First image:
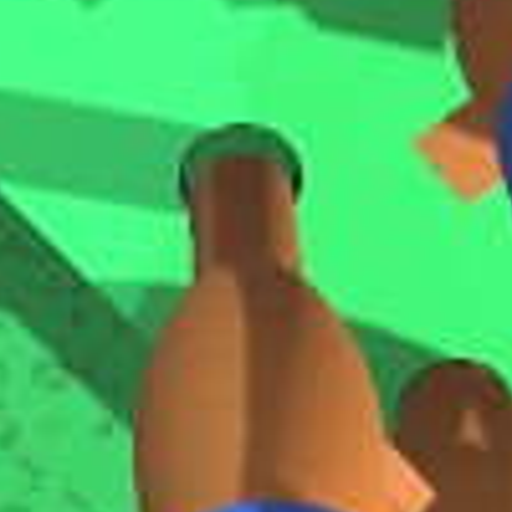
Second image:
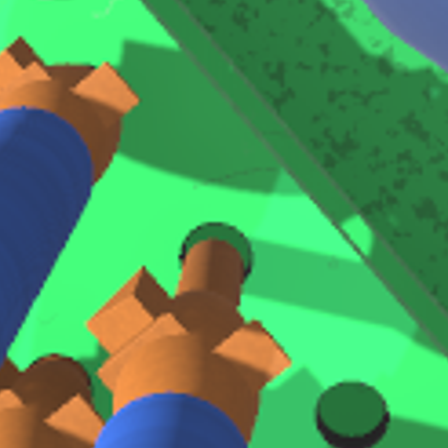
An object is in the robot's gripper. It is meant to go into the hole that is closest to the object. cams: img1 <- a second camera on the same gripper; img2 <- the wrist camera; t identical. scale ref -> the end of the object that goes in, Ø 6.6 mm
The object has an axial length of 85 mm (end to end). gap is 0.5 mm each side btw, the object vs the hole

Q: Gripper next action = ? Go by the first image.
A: It's lined up and straight, so push it straight in.
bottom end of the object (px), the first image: (241, 197)
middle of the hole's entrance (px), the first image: (240, 181)
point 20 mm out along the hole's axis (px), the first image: (251, 328)
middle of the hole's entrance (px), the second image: (216, 258)
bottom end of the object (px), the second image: (214, 267)
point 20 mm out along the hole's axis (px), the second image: (200, 330)
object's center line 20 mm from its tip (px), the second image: (198, 343)
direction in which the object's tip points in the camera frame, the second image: [0.06, -0.07, 1.00]
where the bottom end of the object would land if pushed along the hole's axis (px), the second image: (216, 259)
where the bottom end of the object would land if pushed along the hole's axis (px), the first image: (240, 179)
